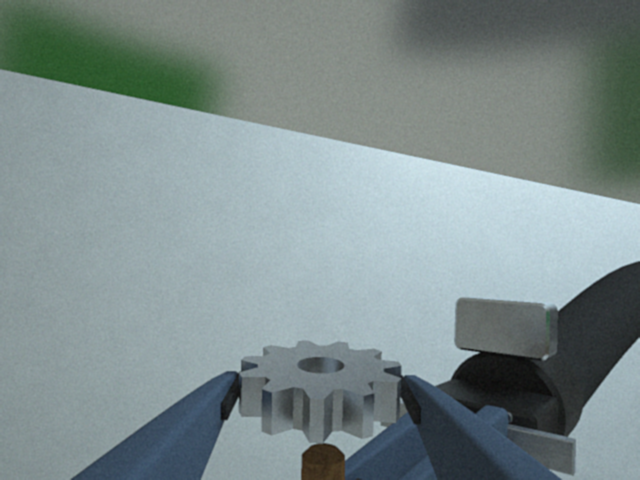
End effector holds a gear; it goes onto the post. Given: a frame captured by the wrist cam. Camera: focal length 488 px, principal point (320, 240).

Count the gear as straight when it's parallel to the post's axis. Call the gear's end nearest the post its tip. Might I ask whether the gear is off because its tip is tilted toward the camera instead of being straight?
No
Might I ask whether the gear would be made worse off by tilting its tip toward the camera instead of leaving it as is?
No
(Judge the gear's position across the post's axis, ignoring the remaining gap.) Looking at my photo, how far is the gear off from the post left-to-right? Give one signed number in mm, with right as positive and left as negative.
-1.3 mm
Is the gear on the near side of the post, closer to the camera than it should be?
No
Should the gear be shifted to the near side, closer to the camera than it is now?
Yes
